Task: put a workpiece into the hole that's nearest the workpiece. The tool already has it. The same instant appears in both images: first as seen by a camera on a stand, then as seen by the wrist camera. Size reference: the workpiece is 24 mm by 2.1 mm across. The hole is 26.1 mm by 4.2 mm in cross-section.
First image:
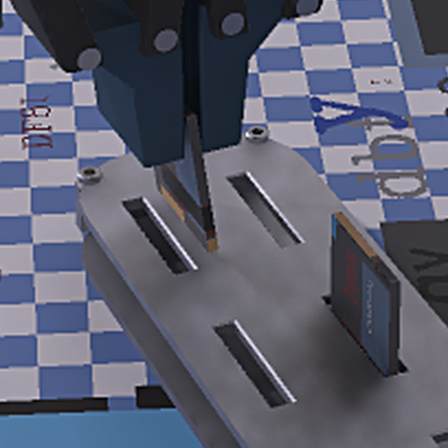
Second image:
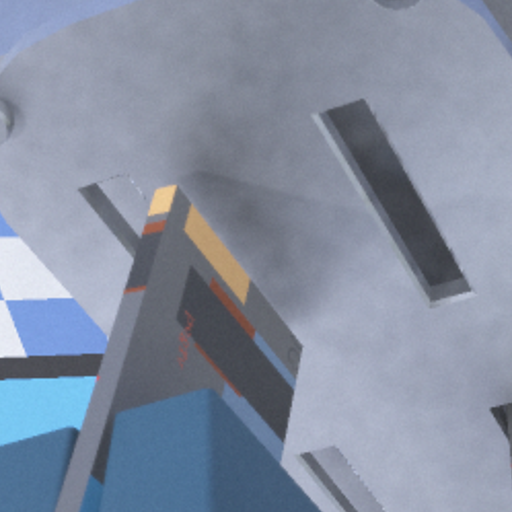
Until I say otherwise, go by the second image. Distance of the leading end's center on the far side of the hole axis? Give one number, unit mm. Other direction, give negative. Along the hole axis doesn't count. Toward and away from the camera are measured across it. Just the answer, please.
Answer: -3.6
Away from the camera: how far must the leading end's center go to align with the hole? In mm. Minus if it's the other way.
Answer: 3.6
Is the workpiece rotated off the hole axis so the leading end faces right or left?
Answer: Right
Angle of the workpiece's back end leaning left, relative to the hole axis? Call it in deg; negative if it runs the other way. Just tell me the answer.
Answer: 6
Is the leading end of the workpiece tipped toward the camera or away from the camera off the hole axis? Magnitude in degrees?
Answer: Toward, 4°
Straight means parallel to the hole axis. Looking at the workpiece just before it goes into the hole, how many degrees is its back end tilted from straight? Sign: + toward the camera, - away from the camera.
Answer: -4°
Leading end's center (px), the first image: [187, 219]
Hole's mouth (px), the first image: [158, 234]
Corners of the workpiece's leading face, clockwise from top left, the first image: [157, 189], [167, 186], [218, 250], [208, 253]
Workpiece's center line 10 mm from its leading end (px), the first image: [180, 178]
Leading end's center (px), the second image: [234, 270]
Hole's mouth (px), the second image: [176, 276]
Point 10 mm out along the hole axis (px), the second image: [164, 363]
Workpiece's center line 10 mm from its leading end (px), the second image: [211, 363]
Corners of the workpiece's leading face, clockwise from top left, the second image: [156, 187], [177, 182], [303, 344], [284, 347]
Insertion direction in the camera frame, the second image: [0.00, -0.68, 0.73]
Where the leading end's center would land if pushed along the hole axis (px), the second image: [235, 256]
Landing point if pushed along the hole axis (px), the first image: [187, 226]
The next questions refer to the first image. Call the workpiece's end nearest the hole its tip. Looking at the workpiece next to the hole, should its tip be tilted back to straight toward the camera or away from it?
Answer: Its tip should be tilted back toward the camera.
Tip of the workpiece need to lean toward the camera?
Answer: Yes
